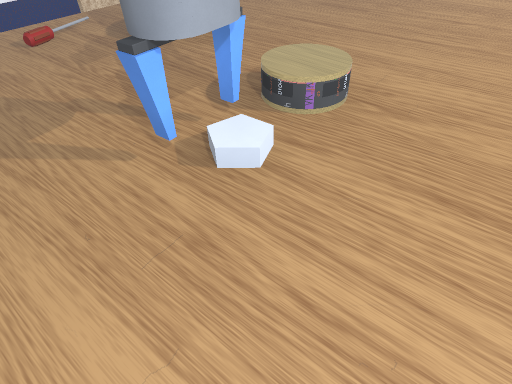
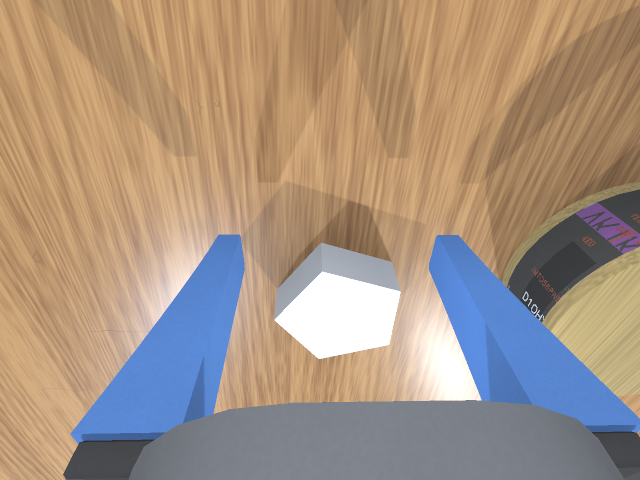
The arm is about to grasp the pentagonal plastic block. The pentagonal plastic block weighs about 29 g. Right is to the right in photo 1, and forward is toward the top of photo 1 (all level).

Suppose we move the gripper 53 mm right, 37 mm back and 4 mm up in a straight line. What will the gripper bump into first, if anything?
Nothing
